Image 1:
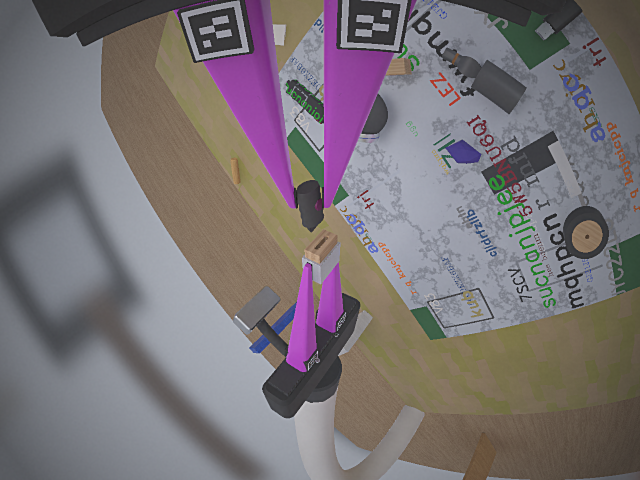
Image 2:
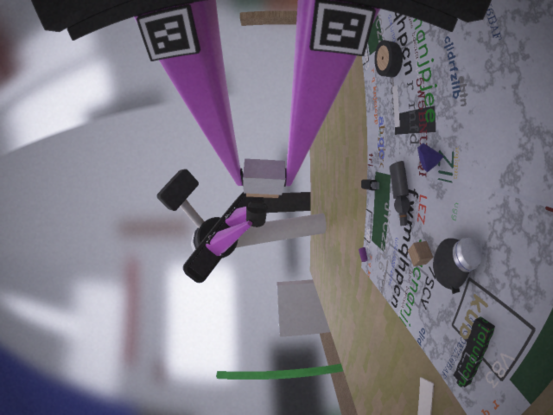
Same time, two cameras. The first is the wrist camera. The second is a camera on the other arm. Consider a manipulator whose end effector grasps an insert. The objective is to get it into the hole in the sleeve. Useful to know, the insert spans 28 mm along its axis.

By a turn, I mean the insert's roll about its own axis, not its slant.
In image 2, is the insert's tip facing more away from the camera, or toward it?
toward

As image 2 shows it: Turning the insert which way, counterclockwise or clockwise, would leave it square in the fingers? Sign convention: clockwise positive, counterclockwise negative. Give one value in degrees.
28.3

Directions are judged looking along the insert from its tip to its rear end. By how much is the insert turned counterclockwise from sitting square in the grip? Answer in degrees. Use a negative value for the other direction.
28.3
